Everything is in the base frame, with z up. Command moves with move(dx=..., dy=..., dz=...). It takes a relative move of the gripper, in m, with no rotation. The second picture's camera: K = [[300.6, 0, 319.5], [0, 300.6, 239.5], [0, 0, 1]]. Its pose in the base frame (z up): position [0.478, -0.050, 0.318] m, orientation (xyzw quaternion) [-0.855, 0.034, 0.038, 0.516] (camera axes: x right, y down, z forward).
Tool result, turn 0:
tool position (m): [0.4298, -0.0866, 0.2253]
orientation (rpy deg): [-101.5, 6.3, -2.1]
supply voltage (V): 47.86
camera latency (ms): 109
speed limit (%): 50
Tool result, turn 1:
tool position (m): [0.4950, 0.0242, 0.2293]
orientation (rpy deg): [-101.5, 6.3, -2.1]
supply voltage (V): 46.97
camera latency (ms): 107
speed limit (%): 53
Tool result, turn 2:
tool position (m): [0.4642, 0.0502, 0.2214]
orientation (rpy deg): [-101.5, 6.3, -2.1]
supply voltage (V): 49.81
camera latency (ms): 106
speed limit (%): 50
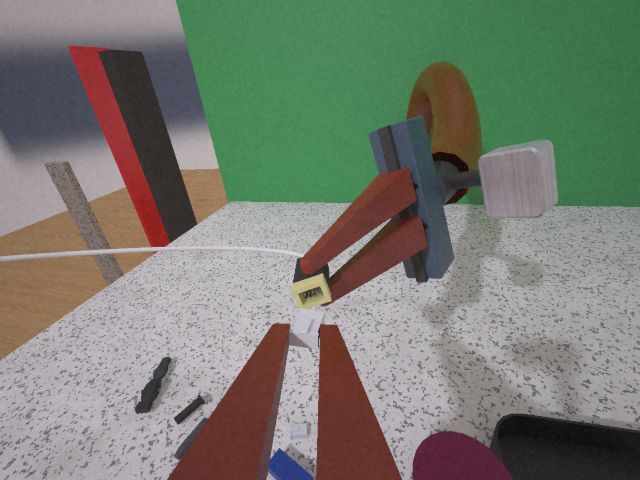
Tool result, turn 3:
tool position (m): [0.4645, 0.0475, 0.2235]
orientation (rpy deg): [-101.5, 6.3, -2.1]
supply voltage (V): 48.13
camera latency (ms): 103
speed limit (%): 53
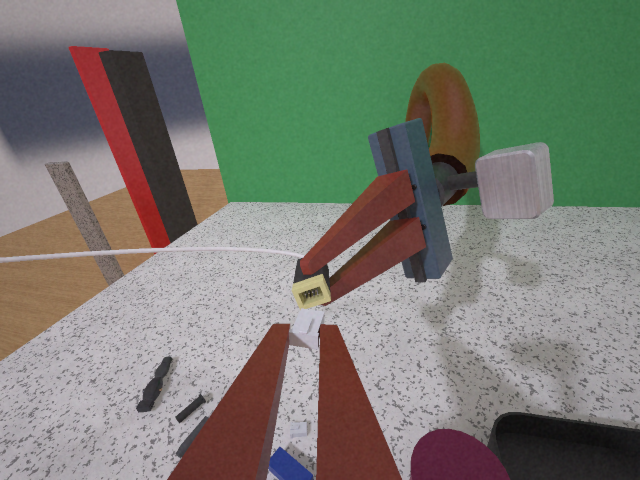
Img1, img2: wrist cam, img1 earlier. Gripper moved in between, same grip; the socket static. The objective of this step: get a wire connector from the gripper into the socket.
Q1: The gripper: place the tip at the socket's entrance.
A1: move(dx=-0.0007, dy=0.0134, dz=0.0007)
